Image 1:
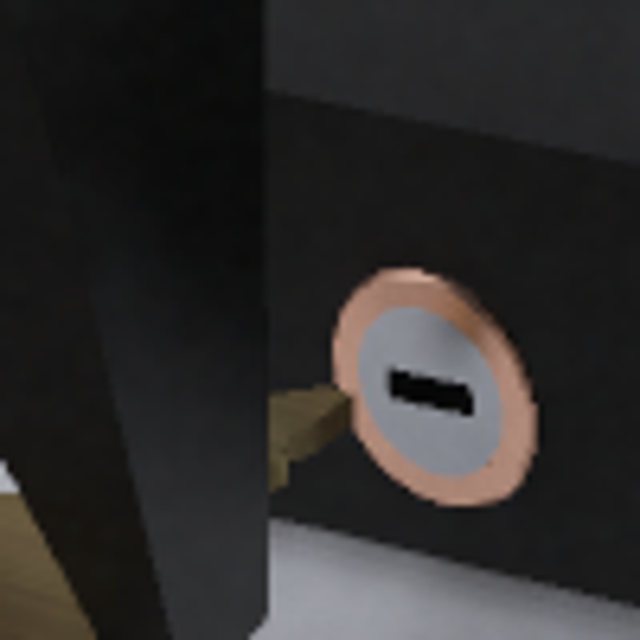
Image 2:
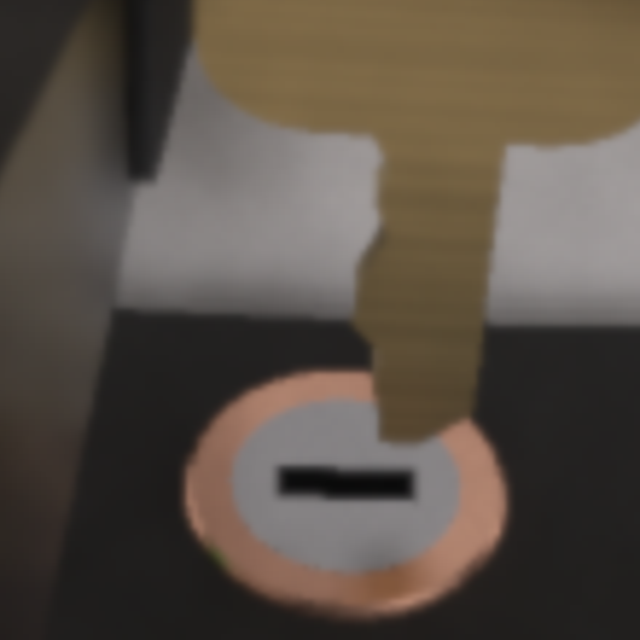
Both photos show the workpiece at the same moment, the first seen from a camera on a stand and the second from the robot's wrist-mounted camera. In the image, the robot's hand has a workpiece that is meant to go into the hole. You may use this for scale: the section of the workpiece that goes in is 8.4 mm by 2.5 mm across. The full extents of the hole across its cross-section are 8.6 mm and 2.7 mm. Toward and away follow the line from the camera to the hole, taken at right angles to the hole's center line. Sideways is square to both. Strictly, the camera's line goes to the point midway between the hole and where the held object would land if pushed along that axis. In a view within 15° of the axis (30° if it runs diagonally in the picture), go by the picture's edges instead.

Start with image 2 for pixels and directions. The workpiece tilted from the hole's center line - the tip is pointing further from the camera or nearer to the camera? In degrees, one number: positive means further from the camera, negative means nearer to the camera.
0

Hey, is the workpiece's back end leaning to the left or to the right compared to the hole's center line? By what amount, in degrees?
0°

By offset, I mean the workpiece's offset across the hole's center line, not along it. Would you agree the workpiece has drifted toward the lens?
Yes

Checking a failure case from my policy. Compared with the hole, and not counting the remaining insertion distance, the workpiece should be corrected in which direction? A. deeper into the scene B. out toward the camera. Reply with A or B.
A
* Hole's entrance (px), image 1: (430, 392)
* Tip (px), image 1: (342, 404)
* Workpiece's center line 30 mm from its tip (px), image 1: (85, 559)
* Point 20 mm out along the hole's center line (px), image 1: (265, 492)
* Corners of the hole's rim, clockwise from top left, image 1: (385, 366), (471, 386), (475, 417), (389, 398)
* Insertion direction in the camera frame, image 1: [0.56, -0.36, 0.75]
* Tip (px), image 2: (398, 428)
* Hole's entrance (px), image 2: (346, 483)
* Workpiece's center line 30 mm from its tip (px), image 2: (434, 67)
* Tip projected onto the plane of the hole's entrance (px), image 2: (390, 502)
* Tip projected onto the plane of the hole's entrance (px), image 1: (400, 369)

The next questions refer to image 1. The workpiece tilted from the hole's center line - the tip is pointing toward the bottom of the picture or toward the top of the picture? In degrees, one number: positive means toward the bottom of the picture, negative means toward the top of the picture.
0
